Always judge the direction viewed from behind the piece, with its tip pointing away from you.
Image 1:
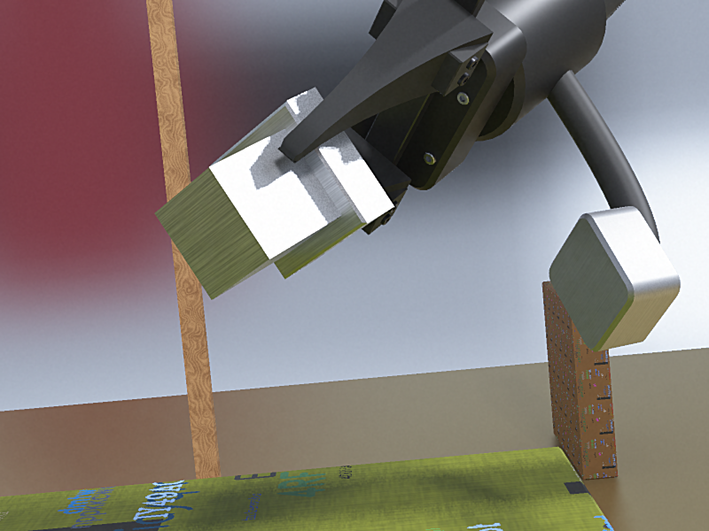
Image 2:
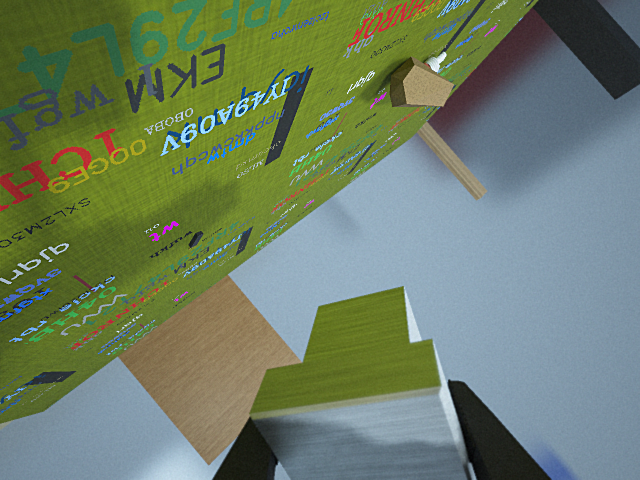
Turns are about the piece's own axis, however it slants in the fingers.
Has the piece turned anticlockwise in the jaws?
yes

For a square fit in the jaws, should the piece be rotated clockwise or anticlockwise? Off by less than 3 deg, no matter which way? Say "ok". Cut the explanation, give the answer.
clockwise
